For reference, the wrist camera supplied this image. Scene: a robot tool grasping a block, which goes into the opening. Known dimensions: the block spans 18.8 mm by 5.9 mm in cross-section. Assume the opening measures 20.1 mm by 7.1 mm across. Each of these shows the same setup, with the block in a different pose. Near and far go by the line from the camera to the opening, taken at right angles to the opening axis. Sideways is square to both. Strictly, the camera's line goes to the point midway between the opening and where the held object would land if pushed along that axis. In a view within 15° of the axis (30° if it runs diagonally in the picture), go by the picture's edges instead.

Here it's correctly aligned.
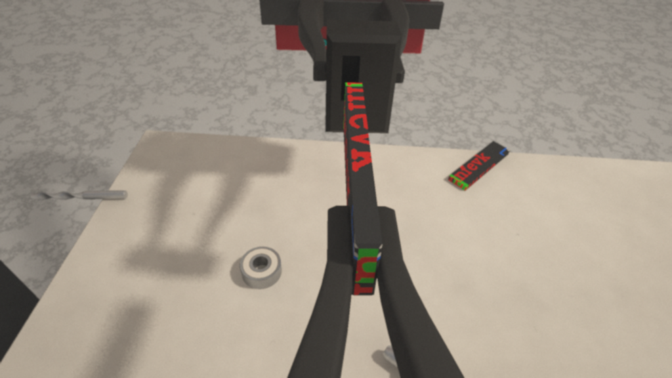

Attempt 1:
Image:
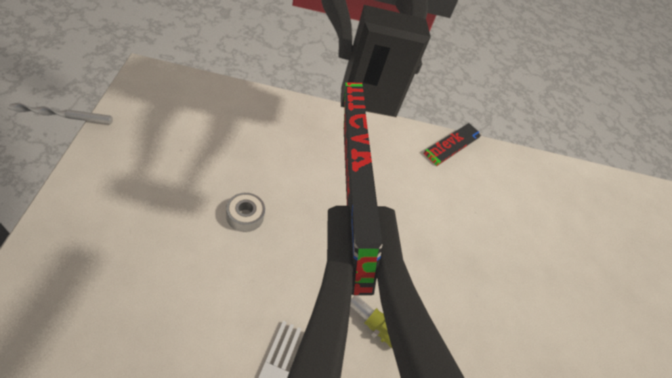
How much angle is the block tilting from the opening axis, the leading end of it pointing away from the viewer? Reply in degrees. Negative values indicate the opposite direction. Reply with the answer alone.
8
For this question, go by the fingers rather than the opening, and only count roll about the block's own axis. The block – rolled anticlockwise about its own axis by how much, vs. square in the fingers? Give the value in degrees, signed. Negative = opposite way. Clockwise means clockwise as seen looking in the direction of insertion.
0
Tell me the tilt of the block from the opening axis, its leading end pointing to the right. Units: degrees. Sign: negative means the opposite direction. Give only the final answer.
-2
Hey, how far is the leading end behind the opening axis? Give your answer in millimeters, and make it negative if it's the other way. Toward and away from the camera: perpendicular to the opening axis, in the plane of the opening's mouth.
-8.9
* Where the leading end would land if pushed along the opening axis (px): (351, 50)

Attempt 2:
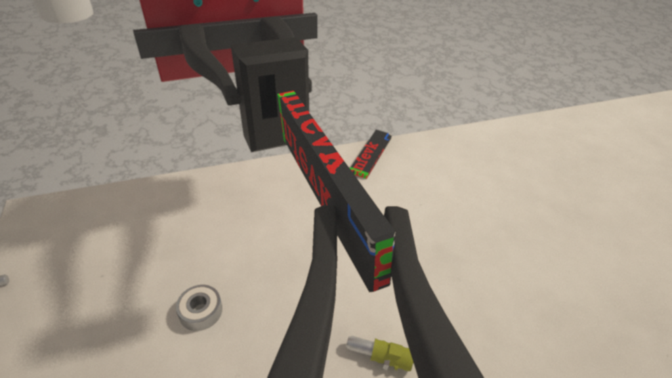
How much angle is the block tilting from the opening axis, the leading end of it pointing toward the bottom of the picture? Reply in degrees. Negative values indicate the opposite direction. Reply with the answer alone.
1
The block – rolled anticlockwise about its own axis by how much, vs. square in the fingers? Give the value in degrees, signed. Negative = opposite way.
4
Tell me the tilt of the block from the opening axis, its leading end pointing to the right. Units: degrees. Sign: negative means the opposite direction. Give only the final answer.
1
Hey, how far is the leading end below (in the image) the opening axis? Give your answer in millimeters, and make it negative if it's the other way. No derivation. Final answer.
-6.5
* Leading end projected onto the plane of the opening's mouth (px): (266, 83)

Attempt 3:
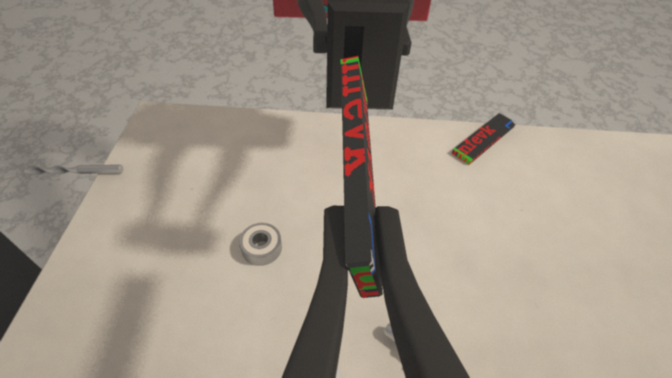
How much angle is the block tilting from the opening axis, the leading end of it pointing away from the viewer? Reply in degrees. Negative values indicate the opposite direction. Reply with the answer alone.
-7
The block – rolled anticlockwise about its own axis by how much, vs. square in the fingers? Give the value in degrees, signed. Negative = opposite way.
14
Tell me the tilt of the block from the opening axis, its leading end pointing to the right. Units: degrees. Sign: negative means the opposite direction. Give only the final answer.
1
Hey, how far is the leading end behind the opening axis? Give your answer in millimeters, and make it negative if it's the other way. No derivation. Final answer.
0.5
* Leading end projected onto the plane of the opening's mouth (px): (352, 53)

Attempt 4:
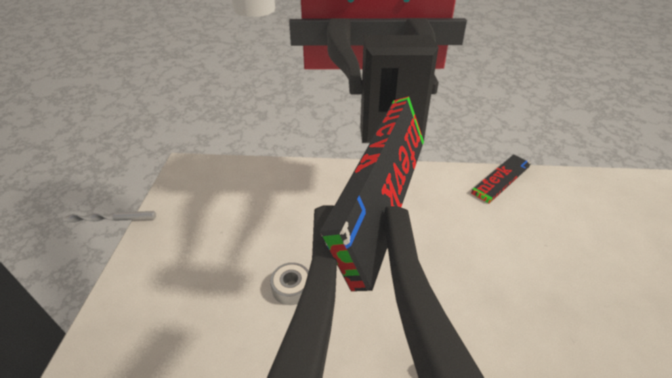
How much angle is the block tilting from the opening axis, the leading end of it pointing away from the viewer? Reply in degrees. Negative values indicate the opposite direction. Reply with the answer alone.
9
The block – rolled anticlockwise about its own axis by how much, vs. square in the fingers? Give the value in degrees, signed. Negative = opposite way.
26
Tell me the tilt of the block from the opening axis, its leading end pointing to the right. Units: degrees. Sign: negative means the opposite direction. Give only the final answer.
18
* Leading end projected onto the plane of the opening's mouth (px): (399, 90)

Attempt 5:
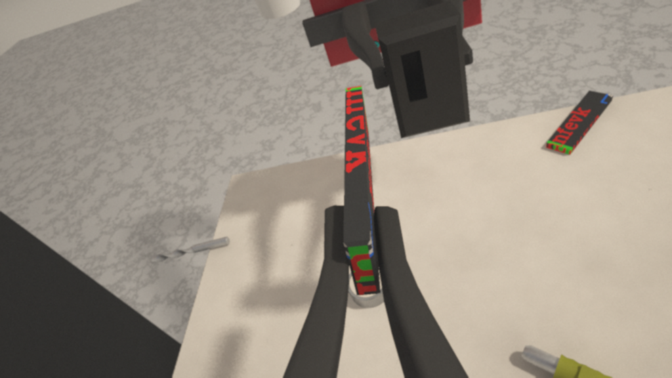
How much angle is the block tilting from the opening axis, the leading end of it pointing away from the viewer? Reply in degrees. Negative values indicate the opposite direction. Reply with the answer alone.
2
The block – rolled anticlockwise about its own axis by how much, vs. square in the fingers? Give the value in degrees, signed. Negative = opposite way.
12
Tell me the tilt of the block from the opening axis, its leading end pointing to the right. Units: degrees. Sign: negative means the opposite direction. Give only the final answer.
1
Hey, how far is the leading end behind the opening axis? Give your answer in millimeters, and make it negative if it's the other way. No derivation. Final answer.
1.8
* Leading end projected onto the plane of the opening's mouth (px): (356, 96)

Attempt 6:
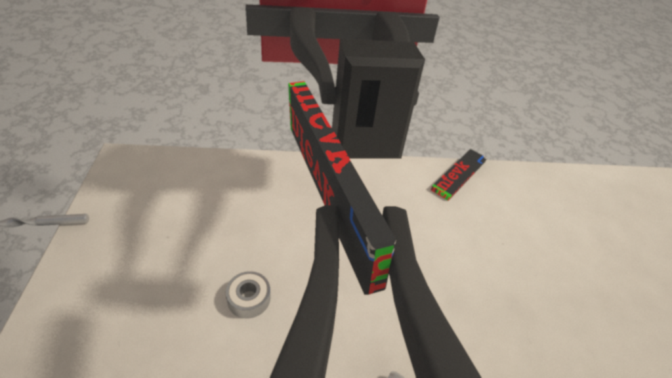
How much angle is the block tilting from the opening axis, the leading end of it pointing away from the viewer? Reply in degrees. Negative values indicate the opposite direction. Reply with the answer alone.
-4
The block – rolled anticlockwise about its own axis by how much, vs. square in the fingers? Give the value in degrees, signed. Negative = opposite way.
0
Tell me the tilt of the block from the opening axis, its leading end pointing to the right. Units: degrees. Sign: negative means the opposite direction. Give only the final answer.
-12
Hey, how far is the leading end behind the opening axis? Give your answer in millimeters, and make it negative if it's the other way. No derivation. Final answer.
-8.2
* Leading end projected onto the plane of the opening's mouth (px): (296, 100)

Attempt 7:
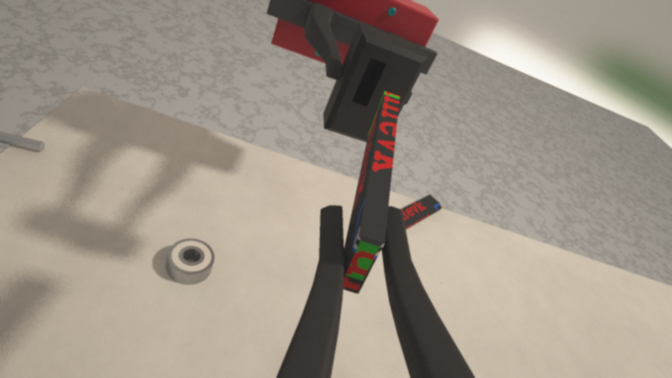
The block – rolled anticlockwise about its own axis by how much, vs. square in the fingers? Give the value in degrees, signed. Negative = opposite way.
-14
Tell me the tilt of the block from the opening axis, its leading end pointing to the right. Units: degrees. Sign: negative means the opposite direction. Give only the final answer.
12
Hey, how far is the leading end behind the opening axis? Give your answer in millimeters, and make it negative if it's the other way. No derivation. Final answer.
4.1
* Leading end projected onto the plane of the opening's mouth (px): (375, 90)
